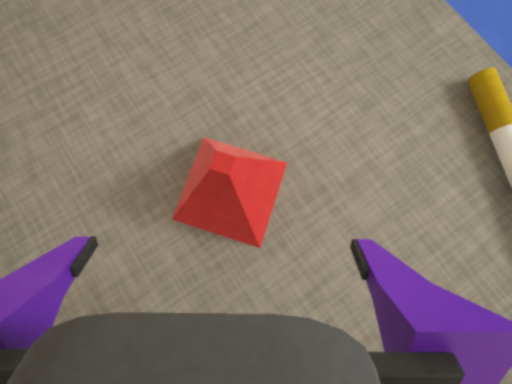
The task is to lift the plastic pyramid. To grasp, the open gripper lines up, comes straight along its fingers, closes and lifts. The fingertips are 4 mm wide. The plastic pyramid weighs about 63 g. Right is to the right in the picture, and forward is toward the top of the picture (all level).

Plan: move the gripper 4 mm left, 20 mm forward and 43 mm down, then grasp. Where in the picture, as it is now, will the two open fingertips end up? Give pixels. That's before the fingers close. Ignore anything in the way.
(134, 209) and (315, 211)

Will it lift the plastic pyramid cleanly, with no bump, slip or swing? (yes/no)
no
